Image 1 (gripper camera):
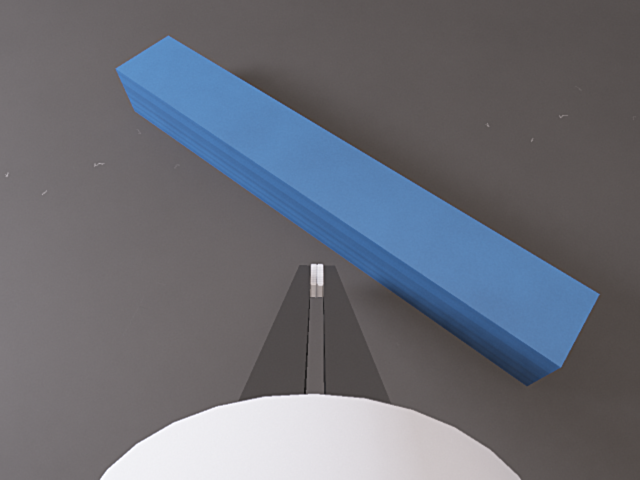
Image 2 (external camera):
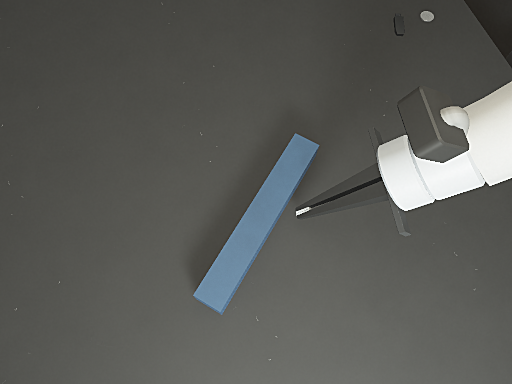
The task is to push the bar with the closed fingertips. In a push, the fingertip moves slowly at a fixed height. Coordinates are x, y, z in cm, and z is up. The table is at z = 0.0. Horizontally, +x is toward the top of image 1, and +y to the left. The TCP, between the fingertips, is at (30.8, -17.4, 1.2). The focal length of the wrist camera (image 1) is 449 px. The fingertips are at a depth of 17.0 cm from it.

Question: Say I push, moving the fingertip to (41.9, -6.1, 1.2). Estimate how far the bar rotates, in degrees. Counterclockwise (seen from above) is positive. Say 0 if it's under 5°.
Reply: 0

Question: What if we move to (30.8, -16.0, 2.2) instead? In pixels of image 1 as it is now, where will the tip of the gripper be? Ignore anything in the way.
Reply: (277, 258)

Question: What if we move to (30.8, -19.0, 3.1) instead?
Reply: (364, 247)

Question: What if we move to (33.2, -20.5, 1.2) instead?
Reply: (393, 219)

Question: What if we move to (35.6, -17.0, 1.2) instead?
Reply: (308, 173)
